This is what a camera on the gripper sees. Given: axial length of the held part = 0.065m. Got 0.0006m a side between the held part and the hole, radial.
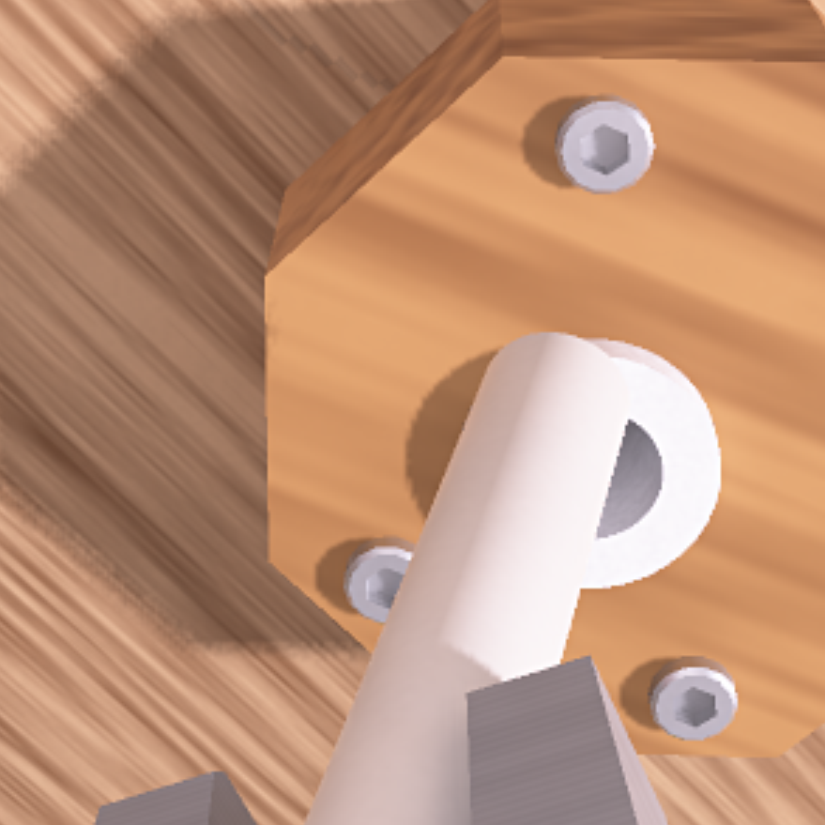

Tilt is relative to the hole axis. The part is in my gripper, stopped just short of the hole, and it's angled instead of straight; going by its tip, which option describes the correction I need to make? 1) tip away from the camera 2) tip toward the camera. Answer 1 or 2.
1

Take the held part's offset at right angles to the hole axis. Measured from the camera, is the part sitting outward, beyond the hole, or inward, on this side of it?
Inward

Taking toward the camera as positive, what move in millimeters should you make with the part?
-13.4 mm

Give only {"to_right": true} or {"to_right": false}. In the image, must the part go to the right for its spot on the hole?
{"to_right": true}

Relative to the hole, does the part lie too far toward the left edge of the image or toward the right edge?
It lies too far toward the left edge.

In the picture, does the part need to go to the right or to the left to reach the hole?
It needs to go to the right.

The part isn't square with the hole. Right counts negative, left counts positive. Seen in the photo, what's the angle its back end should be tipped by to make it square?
-13°

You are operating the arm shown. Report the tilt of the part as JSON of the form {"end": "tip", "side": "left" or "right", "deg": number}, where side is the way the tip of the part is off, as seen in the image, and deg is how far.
{"end": "tip", "side": "right", "deg": 13}
